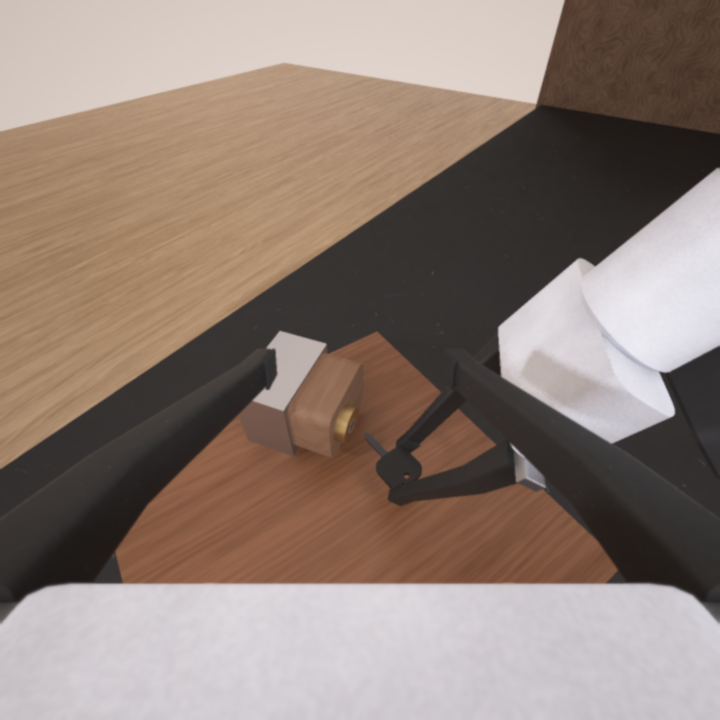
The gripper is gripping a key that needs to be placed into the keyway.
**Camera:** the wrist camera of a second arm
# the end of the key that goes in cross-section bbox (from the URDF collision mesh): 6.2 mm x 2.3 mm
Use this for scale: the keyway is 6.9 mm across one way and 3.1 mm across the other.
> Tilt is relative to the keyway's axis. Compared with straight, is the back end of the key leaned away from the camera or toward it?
Toward the camera
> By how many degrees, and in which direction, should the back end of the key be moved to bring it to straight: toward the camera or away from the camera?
20°, away from the camera
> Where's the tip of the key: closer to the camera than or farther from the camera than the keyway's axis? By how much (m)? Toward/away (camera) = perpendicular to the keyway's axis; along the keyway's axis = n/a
Hard to tell from this view: somewhere between 0.003 m closer and 0.011 m farther. A closer look or another angle would help.
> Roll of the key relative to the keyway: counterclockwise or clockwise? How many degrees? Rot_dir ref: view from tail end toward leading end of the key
Hard to tell from this view: somewhere between 24° clockwise and 30° counterclockwise. A closer look or another angle would help.
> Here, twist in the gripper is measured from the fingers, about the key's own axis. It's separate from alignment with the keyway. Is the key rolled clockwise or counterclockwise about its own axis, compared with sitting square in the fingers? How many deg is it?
Hard to tell from this view: probably between 21° clockwise and 33° counterclockwise. A closer look or another angle would help.
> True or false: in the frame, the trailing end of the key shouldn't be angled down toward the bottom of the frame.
True
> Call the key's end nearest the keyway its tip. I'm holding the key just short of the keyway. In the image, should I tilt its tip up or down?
Down
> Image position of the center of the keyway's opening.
[351, 425]
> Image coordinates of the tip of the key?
[365, 433]
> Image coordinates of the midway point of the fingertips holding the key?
[399, 471]
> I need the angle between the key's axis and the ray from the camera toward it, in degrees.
62°
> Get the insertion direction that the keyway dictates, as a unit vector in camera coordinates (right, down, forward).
[-0.93, -0.26, 0.25]
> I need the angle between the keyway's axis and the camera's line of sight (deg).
77°
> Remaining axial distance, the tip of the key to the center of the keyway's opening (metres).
0.011 m
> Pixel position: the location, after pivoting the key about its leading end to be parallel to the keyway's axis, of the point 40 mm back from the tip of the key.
[419, 451]
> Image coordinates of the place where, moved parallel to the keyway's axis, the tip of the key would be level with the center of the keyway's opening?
[351, 428]
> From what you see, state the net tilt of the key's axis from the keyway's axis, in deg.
32°
